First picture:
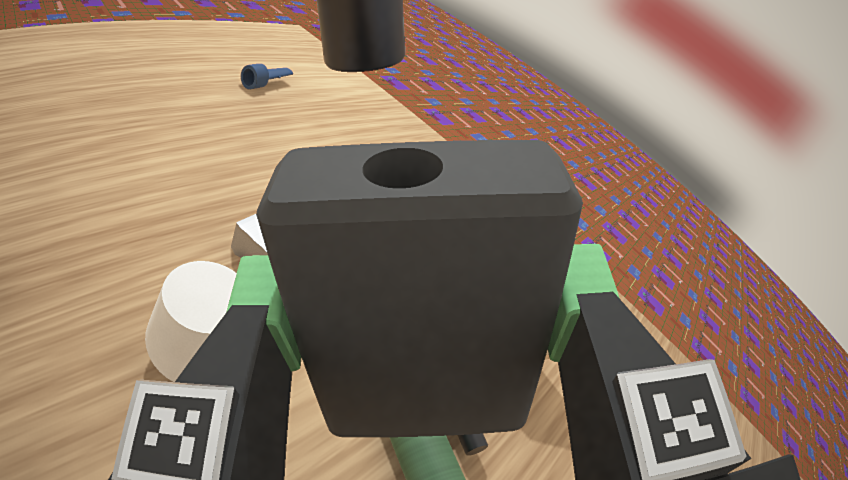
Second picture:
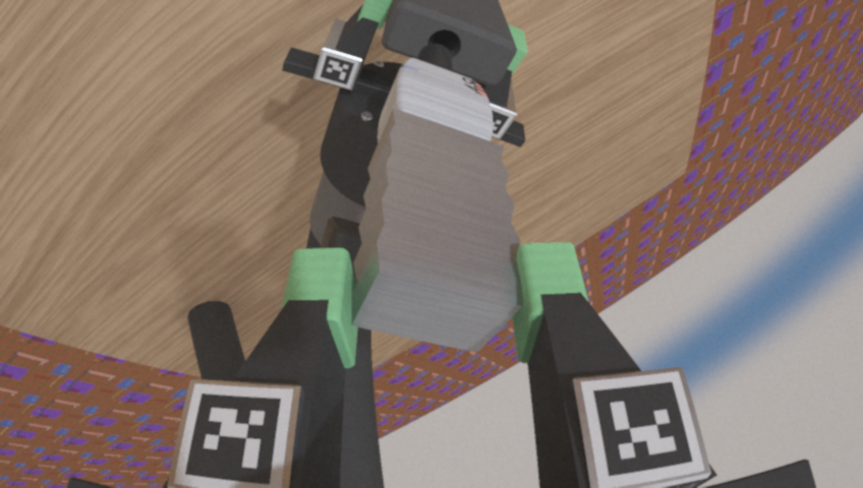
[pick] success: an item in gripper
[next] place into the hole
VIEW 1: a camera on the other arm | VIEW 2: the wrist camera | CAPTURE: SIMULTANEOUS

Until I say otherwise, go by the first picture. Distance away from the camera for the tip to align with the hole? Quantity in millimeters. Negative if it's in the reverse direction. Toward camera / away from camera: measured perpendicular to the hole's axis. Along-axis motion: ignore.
-1.3
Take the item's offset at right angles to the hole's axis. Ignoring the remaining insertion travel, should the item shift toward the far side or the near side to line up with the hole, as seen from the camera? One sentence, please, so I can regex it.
It should shift toward the near side.
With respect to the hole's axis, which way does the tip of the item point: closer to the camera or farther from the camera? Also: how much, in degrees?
0°
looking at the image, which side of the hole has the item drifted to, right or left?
left
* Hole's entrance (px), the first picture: (402, 166)
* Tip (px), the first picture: (365, 59)
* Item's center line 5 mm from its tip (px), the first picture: (361, 24)
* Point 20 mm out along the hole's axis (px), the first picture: (395, 34)
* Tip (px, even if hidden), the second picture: (434, 58)
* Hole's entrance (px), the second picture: (444, 44)
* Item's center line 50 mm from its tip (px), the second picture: (434, 148)
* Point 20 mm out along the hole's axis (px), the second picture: (446, 69)
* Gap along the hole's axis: 16.4 mm
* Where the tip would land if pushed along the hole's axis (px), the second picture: (434, 38)
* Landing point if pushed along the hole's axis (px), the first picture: (374, 164)
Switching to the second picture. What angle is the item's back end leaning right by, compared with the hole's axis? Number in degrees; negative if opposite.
-1
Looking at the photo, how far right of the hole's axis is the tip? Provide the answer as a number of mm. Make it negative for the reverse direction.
-3.5
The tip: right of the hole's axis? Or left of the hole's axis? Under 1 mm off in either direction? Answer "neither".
Left
